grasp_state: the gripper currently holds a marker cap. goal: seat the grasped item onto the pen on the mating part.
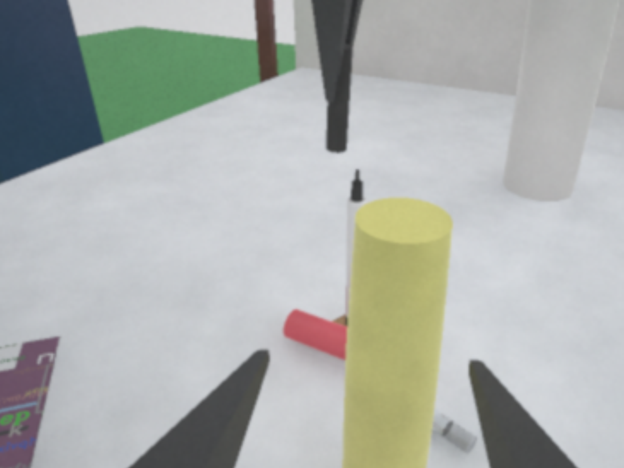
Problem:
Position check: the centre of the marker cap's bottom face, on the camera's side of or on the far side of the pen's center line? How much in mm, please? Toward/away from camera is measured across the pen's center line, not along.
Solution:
Unclear from this view: somewhere between 4.0 mm to the far side and 14.0 mm to the far side. I'd look again from closer, or from another side.

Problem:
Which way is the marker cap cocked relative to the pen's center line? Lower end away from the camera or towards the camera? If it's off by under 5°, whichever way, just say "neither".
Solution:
neither
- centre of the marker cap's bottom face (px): (336, 149)
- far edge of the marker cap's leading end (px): (336, 145)
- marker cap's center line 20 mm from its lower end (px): (338, 112)
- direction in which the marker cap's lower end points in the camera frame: [-0.09, 0.83, 0.55]
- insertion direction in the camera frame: [-0.04, 0.85, 0.53]
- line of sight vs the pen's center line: 67.4°
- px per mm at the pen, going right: 1.9
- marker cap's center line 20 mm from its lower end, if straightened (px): (336, 111)
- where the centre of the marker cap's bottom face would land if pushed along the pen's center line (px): (336, 162)
